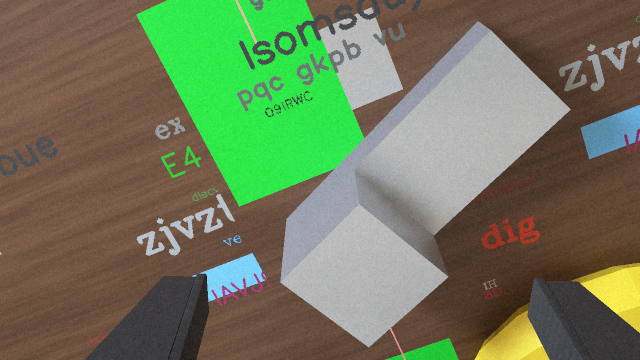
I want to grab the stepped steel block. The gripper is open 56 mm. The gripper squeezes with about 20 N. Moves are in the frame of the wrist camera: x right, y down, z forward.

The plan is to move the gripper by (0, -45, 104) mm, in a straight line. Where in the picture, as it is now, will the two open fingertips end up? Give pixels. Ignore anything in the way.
(261, 103) and (426, 106)

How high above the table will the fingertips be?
6 mm

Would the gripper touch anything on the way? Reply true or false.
true
